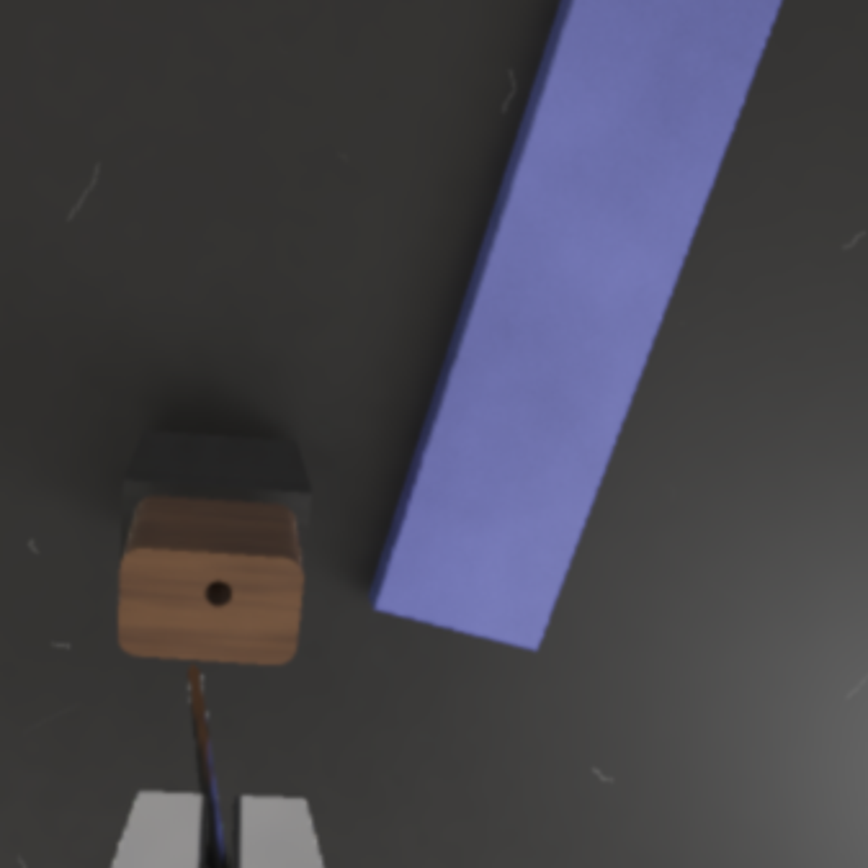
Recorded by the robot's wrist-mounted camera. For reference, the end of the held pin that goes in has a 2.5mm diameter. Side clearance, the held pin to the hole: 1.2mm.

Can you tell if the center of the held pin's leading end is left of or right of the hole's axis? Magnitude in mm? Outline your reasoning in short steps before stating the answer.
Tip at [192, 664], hole at [218, 593]
Gap along the axis ≈ 7.2 mm
Pushed straight in, it lands at [194, 646]
Its miss has a component of 20.6 px left
Scale that way ≈ 5.52 px/mm
Offset = 20.6 / 5.52 = 3.7 mm
So: left, 3.7 mm
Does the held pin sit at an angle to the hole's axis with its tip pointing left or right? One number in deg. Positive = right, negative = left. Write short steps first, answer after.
Tip at [192, 664]
50 mm back along its center line: [214, 836]
If it were straight, that would be at [178, 836]
The difference has a component of 35.9 px right
At about 7.48 px/mm, that's 35.9 / 7.48 = 4.8 mm
Its back end leans asin(4.8 / 50) = 6° that way, so its tip points left
So: -6
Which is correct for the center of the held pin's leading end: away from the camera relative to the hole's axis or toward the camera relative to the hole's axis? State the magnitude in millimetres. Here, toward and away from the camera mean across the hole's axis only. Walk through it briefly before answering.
Tip at [192, 664], hole at [218, 593]
Gap along the axis ≈ 7.2 mm
Pushed straight in, it lands at [194, 646]
Its miss has a component of 53.8 px away from the camera
Scale that way ≈ 5.01 px/mm
Offset = 53.8 / 5.01 = 10.7 mm
So: away, 10.7 mm
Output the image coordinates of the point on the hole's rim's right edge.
[232, 594]
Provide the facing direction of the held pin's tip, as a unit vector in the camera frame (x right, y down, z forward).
[-0.09, -0.37, 0.93]
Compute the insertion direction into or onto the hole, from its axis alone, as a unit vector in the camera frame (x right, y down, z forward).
[0.00, -0.37, 0.93]
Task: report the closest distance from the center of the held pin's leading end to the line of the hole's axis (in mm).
11.4 mm
